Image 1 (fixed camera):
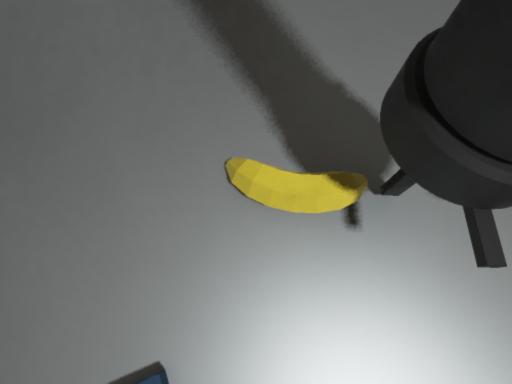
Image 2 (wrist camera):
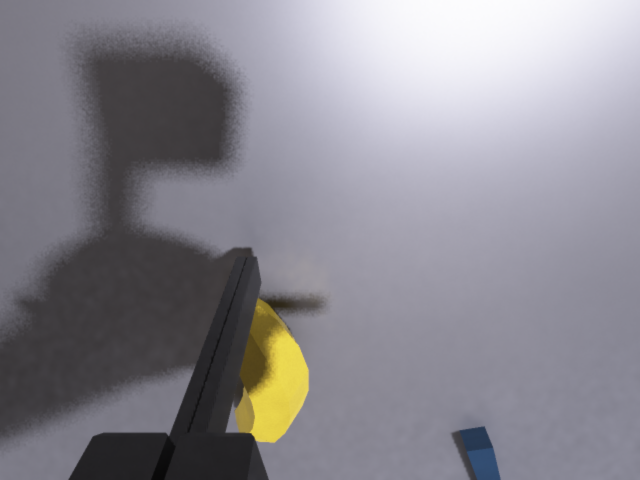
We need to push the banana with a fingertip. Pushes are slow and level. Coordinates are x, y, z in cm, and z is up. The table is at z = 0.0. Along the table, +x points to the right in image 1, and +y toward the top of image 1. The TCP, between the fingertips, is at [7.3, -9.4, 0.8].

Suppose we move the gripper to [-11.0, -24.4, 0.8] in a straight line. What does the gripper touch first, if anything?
The bar
